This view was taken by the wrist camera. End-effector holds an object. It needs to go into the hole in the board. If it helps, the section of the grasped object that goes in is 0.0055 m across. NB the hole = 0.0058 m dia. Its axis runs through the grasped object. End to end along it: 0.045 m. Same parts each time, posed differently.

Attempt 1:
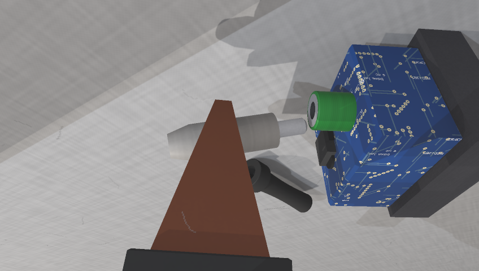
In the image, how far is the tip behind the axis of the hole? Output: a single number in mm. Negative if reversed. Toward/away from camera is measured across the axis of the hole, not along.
3.5

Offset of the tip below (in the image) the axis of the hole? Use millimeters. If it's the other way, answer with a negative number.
5.0

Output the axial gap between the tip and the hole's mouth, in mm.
1.3 mm

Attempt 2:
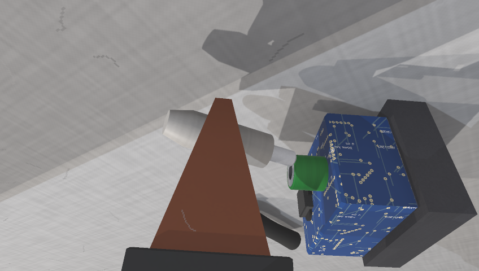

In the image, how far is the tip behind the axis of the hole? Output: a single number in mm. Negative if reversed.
-7.0

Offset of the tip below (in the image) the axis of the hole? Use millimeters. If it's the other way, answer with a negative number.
-4.5

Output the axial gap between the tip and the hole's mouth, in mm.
0.8 mm

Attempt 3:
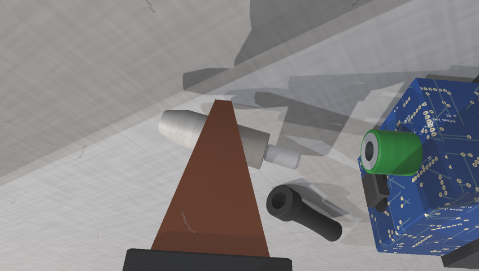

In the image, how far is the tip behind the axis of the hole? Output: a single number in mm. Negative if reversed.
8.3

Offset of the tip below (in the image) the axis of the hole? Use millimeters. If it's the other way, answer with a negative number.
4.7

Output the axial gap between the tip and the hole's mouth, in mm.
18.3 mm

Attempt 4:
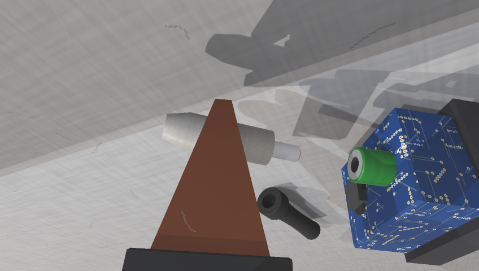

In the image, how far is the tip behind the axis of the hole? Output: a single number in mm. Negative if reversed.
-3.7

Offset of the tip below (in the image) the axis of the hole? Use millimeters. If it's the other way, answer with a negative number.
-0.9

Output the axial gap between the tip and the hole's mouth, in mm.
22.2 mm
